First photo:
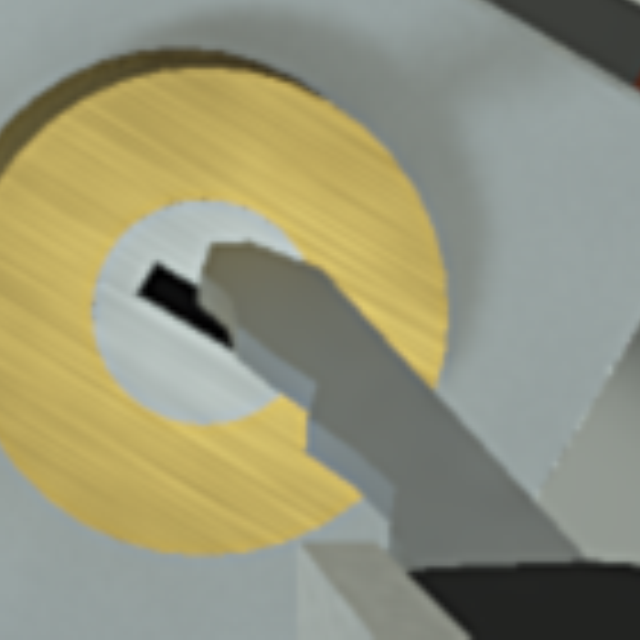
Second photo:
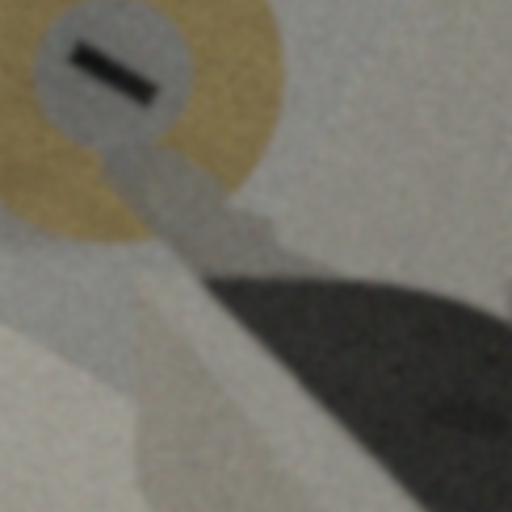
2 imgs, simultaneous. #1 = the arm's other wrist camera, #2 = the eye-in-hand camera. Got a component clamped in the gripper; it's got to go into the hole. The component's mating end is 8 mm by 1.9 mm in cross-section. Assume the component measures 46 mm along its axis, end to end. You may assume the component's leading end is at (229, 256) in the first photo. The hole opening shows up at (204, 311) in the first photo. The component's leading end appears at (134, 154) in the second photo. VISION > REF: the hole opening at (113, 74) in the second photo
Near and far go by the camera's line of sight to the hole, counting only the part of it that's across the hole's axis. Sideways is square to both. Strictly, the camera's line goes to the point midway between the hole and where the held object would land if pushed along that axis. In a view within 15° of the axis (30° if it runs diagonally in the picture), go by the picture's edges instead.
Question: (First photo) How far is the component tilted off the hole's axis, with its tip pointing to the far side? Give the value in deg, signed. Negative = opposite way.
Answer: -8

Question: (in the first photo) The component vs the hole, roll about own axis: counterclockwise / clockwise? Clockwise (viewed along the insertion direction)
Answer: Counterclockwise

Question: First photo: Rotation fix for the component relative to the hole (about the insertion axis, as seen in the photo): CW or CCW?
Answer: CW

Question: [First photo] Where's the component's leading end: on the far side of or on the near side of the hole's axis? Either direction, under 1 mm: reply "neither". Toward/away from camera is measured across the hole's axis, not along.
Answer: Near side

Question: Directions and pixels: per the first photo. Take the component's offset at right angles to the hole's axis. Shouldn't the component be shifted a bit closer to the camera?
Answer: No
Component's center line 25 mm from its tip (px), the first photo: (487, 566)
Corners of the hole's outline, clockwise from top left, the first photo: (155, 260), (272, 329), (252, 363), (135, 293)
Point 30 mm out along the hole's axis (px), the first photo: (471, 622)
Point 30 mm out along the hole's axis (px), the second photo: (320, 275)
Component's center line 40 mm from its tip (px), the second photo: (436, 425)
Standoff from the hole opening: 0.004 m
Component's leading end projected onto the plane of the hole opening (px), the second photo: (113, 131)
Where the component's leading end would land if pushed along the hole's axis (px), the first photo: (203, 229)

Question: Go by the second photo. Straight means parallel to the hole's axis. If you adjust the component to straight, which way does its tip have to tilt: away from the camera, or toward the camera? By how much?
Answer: Toward the camera, 8 degrees

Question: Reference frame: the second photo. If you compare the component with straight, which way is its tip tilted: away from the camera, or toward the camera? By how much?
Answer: Away from the camera, 8 degrees
